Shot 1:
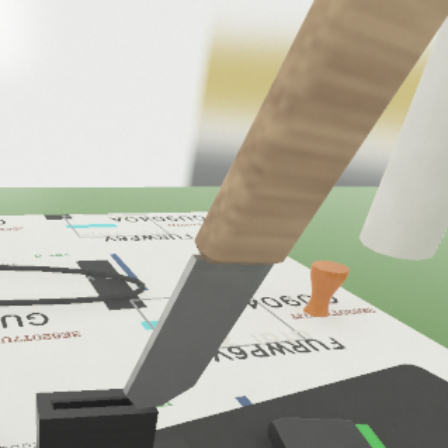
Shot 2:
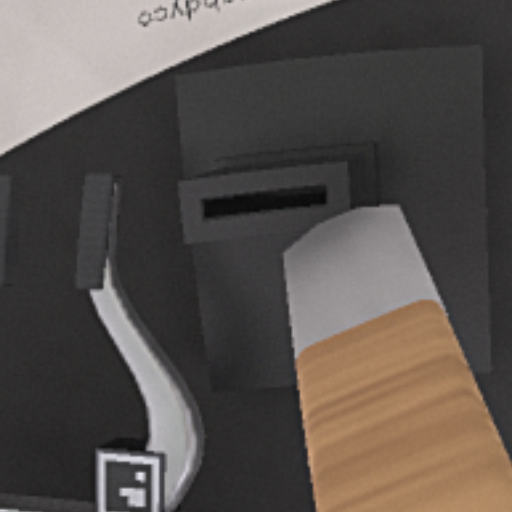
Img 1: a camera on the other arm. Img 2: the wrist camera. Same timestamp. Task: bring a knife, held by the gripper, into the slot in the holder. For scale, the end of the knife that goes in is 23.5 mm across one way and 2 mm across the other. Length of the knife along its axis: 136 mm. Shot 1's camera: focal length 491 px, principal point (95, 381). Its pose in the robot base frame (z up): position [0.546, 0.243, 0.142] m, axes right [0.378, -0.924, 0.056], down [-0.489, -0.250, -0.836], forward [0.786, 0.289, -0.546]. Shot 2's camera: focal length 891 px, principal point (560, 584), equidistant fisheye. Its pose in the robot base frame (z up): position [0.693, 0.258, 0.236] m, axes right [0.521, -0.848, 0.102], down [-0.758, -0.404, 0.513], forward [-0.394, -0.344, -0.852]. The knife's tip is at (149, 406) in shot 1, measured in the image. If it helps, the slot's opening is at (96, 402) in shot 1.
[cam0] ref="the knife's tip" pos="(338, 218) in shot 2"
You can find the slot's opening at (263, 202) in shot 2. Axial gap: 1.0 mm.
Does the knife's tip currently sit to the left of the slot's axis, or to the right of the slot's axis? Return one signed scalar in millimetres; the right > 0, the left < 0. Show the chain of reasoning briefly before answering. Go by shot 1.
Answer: Tip at (149, 406), slot at (96, 402)
Gap along the axis ≈ 1.0 mm
Pushed straight in, it lands at (148, 408)
Its miss has a component of 53.2 px to the right
Scale that way ≈ 3.42 px/mm
Offset = 53.2 / 3.42 = 15.6 mm
=> +15.6

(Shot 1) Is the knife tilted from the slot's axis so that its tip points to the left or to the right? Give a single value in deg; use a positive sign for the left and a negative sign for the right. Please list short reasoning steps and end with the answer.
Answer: Tip at (149, 406)
50 mm back along its center line: (233, 263)
If it were straight, that would be at (173, 233)
The difference has a component of 58.3 px to the right
At about 4.43 px/mm, that's 58.3 / 4.43 = 13.2 mm
Its back end leans asin(13.2 / 50) = 15° that way, so its tip points to the left
=> +15

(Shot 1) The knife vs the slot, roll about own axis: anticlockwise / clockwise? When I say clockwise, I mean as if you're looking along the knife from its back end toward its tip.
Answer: Anticlockwise

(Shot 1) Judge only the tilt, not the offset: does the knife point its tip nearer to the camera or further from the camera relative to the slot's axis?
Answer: Further
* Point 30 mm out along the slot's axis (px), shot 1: (102, 308)
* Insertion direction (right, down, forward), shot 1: [-0.06, 0.84, 0.55]
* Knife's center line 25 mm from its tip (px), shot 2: (351, 268)
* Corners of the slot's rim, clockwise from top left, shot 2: (202, 201), (325, 187), (326, 205), (204, 218)
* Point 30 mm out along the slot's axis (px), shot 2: (225, 223)
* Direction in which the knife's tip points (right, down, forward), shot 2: [-0.30, -0.69, 0.66]
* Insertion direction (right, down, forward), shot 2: [-0.10, -0.51, 0.85]
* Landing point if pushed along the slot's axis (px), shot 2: (338, 217)
